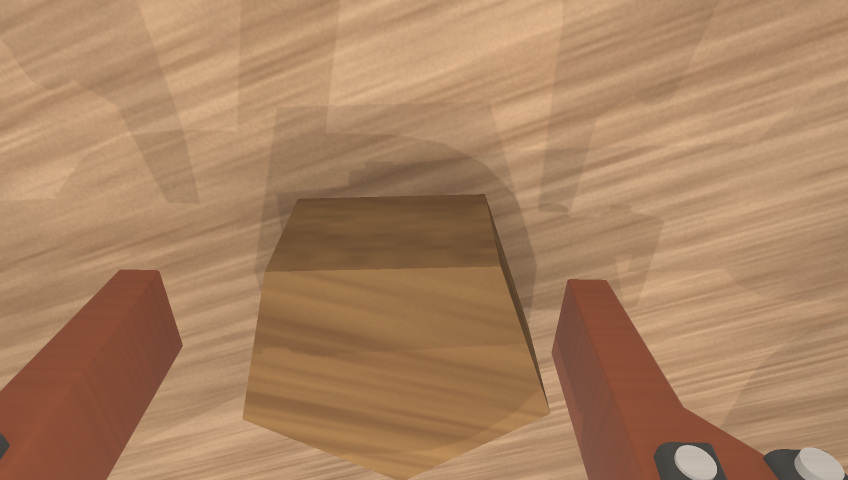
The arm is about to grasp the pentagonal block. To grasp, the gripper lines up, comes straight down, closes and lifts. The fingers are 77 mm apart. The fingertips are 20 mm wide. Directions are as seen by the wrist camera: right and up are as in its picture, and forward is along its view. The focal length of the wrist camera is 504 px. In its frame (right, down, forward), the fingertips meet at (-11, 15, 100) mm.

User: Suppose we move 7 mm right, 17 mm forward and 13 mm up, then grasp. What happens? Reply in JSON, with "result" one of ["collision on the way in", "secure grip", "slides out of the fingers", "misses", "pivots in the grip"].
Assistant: {"result": "secure grip"}

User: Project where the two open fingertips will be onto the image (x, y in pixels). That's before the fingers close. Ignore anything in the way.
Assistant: (236, 245) and (567, 252)
